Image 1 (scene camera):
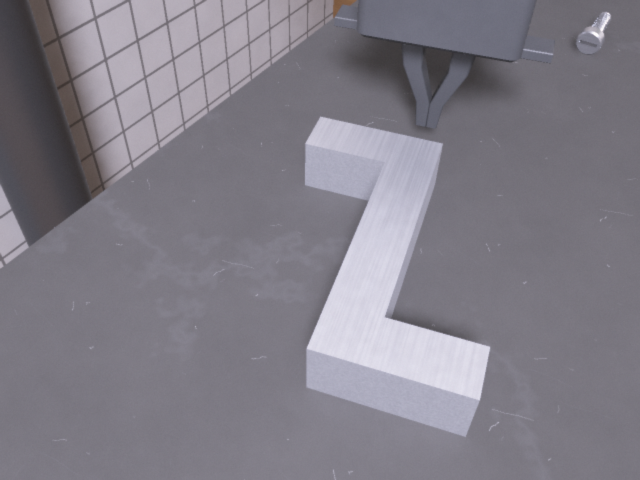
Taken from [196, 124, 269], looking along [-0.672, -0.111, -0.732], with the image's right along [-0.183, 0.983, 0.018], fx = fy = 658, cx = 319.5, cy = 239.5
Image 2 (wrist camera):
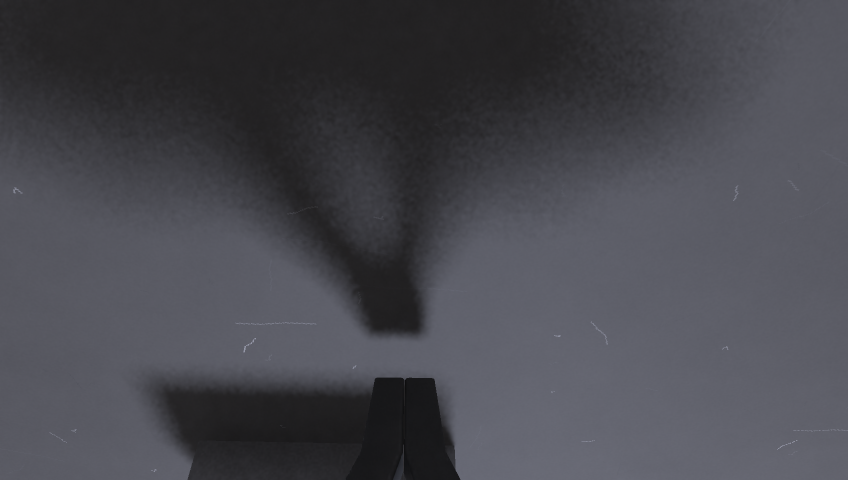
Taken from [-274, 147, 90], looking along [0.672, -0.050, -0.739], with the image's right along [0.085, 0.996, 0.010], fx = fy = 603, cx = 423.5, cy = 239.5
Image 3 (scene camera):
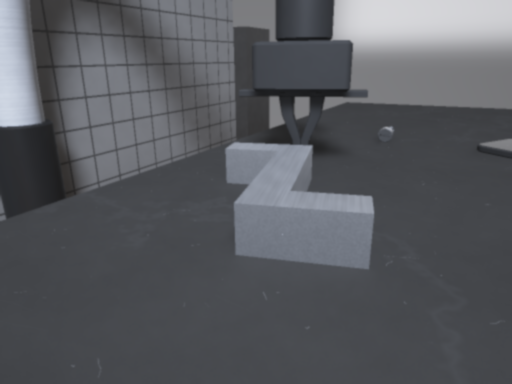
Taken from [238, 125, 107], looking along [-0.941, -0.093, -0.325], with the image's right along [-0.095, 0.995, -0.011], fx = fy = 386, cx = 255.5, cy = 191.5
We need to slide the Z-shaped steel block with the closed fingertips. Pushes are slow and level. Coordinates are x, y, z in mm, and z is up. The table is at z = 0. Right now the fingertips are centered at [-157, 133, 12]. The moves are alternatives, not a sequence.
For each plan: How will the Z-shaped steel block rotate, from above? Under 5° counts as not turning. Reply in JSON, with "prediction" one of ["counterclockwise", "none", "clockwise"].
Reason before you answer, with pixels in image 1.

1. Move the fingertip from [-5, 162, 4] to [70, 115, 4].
Center of mass: [382, 252]
Path: [461, 325] to [343, 449]
Looking along the push, its line passes 53 mm left of the center of mass.
Pushing on the left turns it clockwise.
Answer: {"prediction": "clockwise"}

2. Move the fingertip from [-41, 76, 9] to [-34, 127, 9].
Center of mass: [382, 252]
Path: [304, 240] to [396, 264]
The line of the push goes through the center of mass.
That leaves almost no lever to turn it.
Answer: {"prediction": "none"}

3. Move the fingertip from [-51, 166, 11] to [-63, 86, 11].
Center of mass: [382, 252]
Path: [473, 248] to [330, 212]
Looking along the push, its line passes 24 mm right of the center of mass.
Pushing on the right turns it counterclockwise.
Answer: {"prediction": "counterclockwise"}
